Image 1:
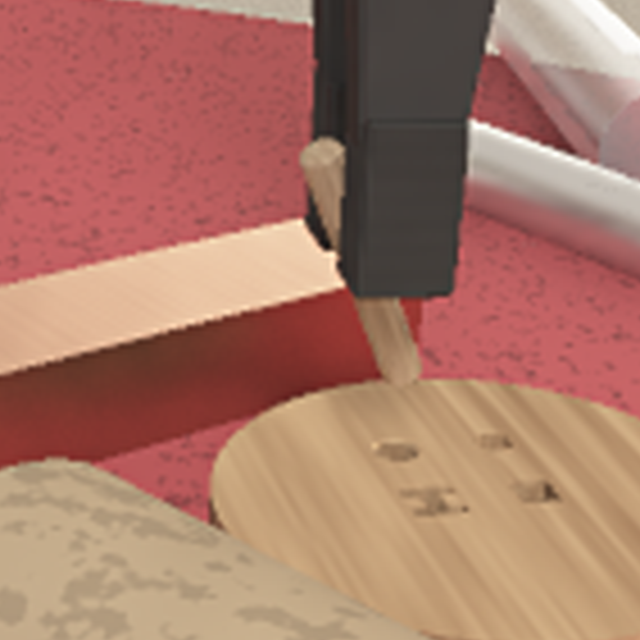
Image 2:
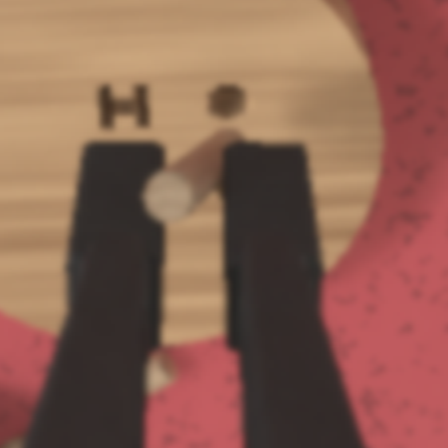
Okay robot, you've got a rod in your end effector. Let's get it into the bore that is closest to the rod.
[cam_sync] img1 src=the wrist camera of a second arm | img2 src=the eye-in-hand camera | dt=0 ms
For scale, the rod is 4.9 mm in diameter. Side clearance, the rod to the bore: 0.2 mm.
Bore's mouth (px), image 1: (395, 449)
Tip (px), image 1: (403, 374)
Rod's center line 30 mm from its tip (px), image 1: (330, 179)
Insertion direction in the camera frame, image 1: [-0.07, 0.85, 0.52]
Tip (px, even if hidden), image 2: (228, 147)
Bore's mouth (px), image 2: (227, 102)
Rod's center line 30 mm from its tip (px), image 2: (178, 190)
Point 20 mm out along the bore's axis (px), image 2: (231, 194)
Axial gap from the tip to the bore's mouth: 10 mm
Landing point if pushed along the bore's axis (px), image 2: (226, 103)
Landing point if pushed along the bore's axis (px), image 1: (396, 450)

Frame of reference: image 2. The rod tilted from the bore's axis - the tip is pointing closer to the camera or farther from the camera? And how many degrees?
Farther, 25 deg

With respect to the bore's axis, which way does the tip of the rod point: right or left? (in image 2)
Right

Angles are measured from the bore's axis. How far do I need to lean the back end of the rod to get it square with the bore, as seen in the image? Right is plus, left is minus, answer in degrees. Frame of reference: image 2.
10°

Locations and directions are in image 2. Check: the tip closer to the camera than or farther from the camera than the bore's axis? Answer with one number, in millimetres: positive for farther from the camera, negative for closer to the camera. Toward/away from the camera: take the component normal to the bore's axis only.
0

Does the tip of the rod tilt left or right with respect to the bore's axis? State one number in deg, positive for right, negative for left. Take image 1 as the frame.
19

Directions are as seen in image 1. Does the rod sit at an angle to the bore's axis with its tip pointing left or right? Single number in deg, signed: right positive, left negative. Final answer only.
19
